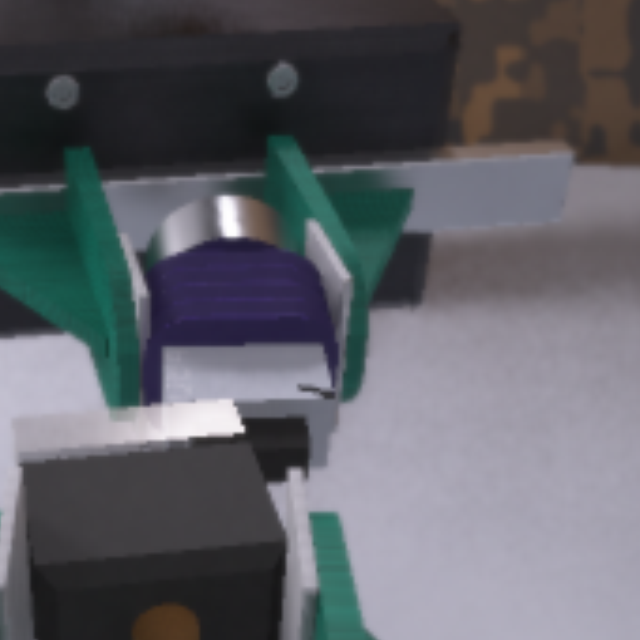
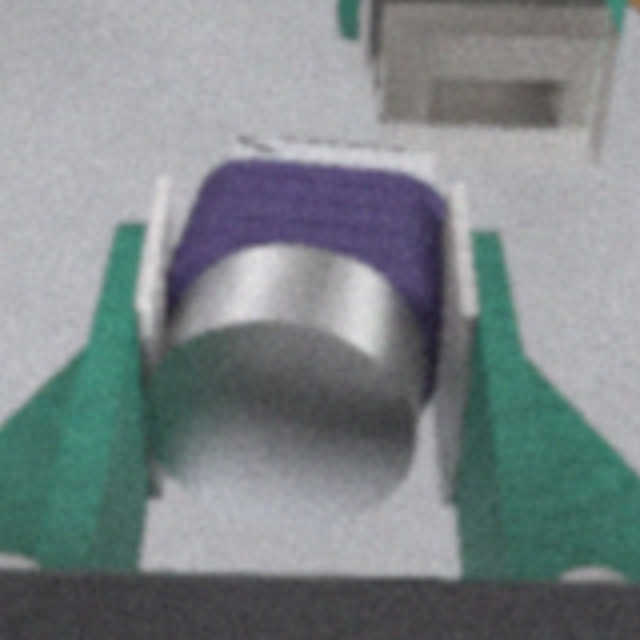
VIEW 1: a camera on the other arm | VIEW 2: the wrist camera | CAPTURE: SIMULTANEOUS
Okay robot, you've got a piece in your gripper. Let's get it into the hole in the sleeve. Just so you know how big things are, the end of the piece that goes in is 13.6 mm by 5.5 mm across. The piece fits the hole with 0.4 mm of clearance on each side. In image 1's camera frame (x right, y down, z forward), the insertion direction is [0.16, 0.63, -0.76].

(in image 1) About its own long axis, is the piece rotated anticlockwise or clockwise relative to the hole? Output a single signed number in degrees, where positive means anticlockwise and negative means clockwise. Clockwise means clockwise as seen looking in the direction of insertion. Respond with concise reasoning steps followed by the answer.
Across its leading end, its midline runs from (199, 468) to (307, 465)
Matched to the hole, that would run from (199, 467) to (307, 465)
So it's rolled about 1° clockwise
Answer: -1
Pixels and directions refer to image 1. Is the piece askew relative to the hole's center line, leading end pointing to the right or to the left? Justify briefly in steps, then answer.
Leading end at (253, 466)
30 mm back along its center line: (232, 325)
If it were straight, that would be at (205, 344)
The difference has a component of 30.7 px to the right
At about 7.4 px/mm, that's 30.7 / 7.4 = 4.1 mm
Its tail end leans asin(4.1 / 30) = 8° that way, so its leading end points to the left
Answer: left
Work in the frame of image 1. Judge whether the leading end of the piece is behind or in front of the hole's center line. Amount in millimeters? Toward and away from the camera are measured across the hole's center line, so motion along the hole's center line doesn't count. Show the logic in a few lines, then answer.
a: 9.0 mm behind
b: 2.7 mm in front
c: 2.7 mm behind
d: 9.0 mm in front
Image 1: leading end at (253, 466), hole at (123, 470)
Image 2: leading end at (341, 165), hole at (495, 105)
Let g be the gap along the axis, d the offset away from image 1's camera, and s the offset to the right in image 1
s ≈ 14.5 mm
In image 1 it looks -3.5 mm out along the axis: 0.57 g - 0.82 d + 0.07 s = -3.5
In image 2 it looks 3.3 mm out along the axis: 0.53 g + 0.74 d - 0.42 s = 3.3
Solving: g = 5.1 mm, d = 9.0 mm
Answer: a
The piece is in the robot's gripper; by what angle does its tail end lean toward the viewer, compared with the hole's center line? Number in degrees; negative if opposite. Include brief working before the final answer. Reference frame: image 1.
Leading end at (253, 466)
30 mm back along its center line: (232, 325)
If it were straight, that would be at (205, 344)
The difference has a component of 10.7 px toward the viewer
At about 6.42 px/mm, that's 10.7 / 6.42 = 1.7 mm
Its tail end leans asin(1.7 / 30) = 3° that way, so its leading end points away from the viewer
Answer: 3
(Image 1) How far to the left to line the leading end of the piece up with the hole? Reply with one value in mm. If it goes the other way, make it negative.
14.5
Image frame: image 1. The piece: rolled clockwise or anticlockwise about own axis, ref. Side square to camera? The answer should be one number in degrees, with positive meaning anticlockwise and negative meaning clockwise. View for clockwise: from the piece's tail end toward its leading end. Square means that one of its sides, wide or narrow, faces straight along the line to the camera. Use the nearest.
10
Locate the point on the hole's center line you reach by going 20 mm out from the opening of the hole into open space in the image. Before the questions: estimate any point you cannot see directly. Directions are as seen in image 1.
(100, 380)
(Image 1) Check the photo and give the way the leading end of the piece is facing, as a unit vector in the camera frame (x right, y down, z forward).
[0.04, 0.71, -0.71]
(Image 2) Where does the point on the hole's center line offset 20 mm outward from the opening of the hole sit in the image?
(512, 212)
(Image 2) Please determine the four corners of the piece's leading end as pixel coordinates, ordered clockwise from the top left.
(281, 137), (403, 148), (399, 192), (280, 181)
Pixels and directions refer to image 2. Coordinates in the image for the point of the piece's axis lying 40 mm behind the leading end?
(288, 387)
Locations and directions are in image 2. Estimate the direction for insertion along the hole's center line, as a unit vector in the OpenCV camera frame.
[0.01, -0.64, 0.77]
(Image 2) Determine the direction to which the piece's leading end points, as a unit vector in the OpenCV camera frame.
[0.12, -0.56, 0.82]
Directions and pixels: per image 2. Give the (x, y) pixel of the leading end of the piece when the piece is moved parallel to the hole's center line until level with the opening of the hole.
(340, 138)
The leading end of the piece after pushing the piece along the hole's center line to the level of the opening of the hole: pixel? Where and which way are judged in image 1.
(263, 491)
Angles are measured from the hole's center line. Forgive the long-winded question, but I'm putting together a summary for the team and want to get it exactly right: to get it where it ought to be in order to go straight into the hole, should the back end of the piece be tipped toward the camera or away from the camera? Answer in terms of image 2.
Away
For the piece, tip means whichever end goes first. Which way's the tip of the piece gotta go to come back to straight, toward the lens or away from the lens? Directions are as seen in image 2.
Toward
